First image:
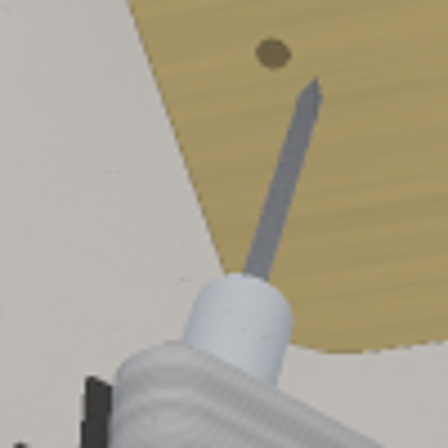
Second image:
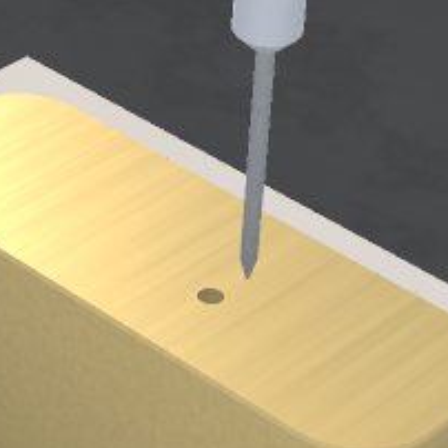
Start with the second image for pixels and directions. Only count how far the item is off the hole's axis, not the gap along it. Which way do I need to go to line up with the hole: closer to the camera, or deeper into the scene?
Closer to the camera.
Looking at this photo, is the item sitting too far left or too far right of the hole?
It's sitting too far right.
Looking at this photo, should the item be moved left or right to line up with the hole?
It should be moved left.
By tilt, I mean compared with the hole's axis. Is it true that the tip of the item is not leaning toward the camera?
Yes
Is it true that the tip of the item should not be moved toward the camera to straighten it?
No
